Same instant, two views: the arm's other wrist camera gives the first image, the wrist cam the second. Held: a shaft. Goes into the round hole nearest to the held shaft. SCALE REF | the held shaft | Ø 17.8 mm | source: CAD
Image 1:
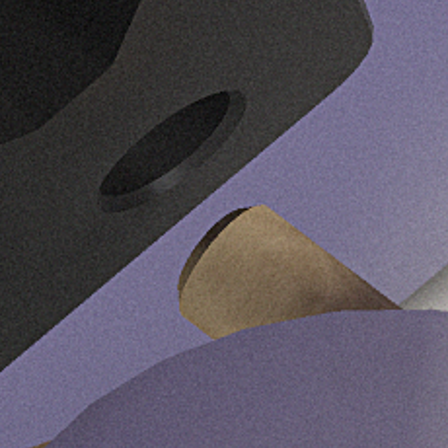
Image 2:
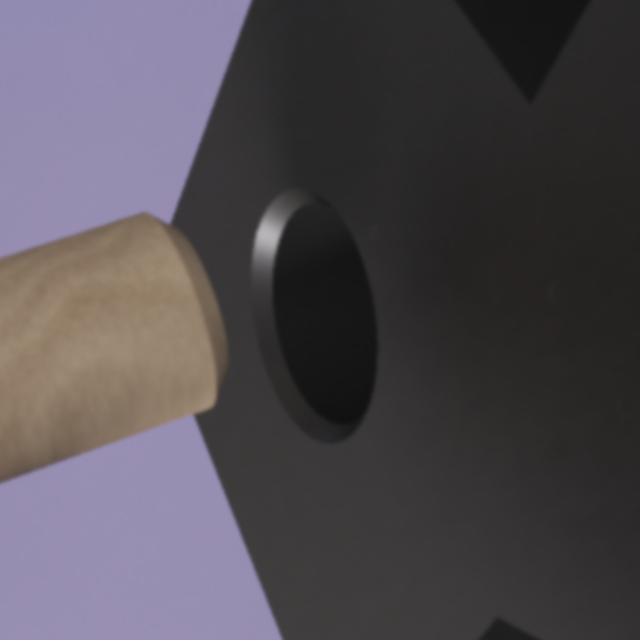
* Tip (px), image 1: [213, 252]
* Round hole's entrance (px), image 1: [173, 153]
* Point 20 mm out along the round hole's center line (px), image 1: [274, 276]
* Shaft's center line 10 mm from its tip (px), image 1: [275, 299]
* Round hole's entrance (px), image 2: [309, 314]
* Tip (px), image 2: [194, 302]
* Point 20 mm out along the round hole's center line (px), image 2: [108, 339]
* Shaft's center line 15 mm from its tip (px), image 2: [33, 357]
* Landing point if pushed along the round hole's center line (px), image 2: [323, 287]
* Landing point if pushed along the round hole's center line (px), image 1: [148, 173]
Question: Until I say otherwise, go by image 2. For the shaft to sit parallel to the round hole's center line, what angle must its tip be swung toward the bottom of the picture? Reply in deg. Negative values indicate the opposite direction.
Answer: 12
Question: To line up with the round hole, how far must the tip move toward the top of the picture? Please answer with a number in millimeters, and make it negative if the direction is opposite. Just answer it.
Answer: -2.3
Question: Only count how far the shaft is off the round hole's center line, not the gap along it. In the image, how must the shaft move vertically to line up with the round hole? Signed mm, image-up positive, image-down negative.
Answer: -2.3 mm
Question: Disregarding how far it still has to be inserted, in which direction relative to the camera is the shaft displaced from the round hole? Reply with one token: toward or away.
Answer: toward
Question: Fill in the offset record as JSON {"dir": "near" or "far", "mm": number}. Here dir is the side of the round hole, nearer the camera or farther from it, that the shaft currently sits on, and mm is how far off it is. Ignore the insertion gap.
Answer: {"dir": "near", "mm": 3.4}
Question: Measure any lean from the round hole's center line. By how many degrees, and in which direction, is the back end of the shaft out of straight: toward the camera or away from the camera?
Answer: 9°, away from the camera
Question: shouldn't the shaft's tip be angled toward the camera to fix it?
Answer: no
